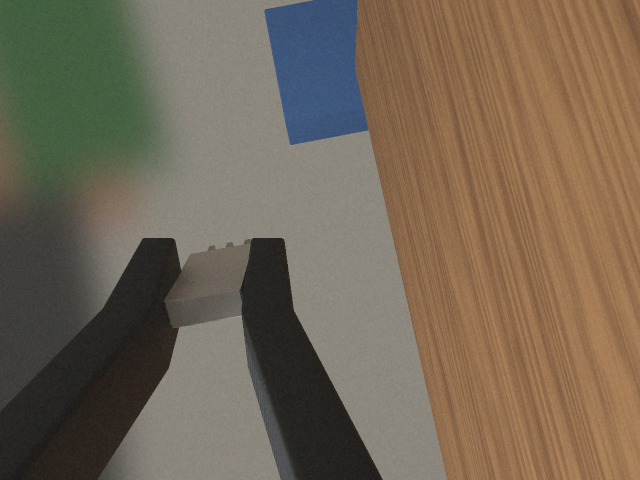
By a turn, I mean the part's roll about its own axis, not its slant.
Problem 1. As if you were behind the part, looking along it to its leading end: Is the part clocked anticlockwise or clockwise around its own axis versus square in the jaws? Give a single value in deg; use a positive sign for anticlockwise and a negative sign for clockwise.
10.2
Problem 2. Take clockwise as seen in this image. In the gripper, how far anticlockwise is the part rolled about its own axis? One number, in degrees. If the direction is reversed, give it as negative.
10.2
